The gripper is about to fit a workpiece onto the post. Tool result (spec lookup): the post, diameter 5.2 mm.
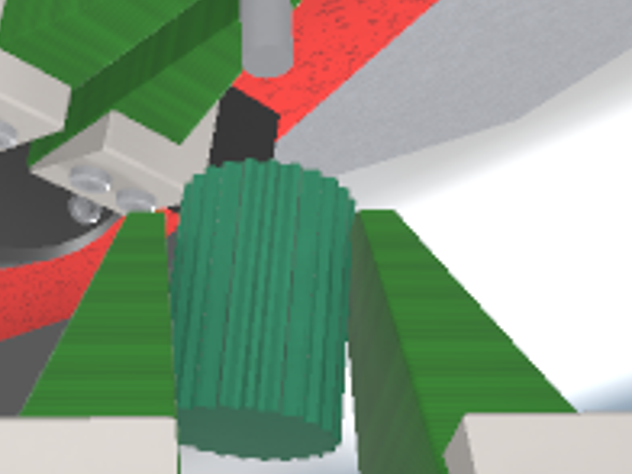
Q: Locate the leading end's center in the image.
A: (268, 202)

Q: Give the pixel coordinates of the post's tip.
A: (267, 62)

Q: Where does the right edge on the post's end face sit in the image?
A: (293, 60)

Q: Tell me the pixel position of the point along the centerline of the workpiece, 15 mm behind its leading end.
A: (253, 350)

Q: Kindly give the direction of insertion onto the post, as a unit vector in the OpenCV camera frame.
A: [0.02, -0.89, 0.46]

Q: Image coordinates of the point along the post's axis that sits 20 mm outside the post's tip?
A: (274, 234)

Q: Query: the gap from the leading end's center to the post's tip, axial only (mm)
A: 15.8

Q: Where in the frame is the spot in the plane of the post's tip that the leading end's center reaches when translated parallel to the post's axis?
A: (263, 69)

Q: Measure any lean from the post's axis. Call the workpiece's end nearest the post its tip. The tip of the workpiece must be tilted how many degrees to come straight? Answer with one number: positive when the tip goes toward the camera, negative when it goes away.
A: -3°

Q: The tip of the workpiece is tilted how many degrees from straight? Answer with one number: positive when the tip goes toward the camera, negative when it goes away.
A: +3°

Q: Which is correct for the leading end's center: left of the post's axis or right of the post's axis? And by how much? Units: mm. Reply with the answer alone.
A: 0.5 mm left

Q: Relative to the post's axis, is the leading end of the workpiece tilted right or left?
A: right

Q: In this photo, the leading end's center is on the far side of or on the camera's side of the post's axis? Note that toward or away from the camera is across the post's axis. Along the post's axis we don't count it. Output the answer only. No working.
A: far side

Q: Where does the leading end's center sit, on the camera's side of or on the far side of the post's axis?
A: far side

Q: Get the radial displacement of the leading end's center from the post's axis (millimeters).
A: 1.2
